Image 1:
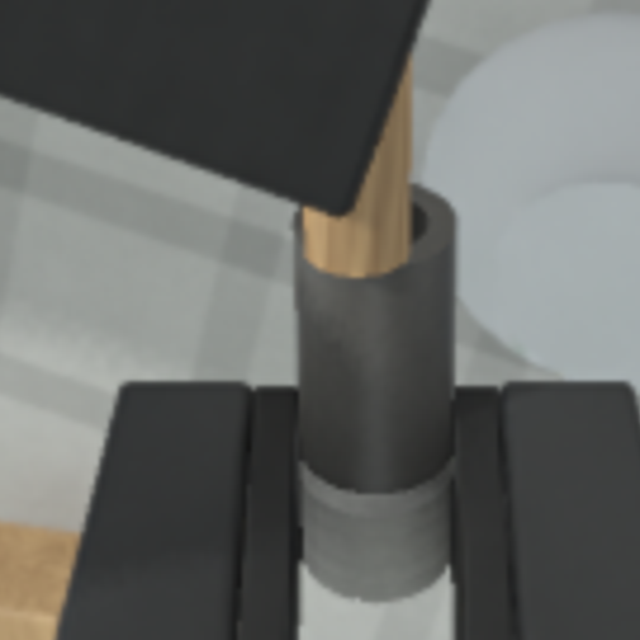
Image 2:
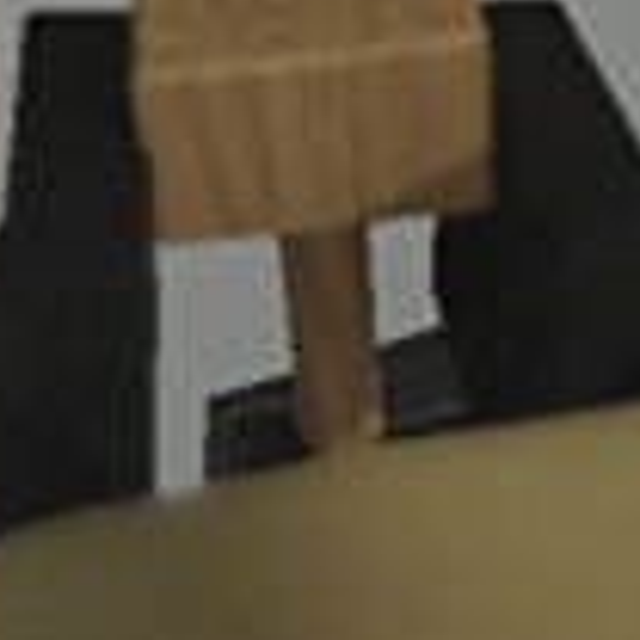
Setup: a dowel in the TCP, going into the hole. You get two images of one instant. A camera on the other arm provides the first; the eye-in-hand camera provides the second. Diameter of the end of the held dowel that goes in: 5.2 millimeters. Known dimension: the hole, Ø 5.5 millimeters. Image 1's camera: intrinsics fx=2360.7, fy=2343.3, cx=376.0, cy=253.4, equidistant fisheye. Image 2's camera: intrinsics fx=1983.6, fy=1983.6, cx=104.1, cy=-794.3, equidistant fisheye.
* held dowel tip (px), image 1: [357, 249]
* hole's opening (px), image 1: [375, 222]
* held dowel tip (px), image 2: [341, 425]
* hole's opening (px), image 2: [269, 443]
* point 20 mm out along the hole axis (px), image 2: [264, 239]
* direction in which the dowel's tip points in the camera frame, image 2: [0.13, 0.95, 0.30]
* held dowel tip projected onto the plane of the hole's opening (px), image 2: [341, 436]
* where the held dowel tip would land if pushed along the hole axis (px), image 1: [357, 271]
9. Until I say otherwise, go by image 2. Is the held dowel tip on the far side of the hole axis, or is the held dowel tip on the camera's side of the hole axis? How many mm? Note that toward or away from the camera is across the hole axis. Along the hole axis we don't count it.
0 mm
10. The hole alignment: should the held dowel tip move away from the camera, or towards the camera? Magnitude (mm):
0 mm
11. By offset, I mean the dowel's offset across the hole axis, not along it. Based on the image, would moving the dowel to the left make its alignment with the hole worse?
No
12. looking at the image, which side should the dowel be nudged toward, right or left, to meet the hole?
left
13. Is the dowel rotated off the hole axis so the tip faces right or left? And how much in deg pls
right, 4 degrees
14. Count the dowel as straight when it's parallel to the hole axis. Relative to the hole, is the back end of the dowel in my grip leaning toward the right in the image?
No
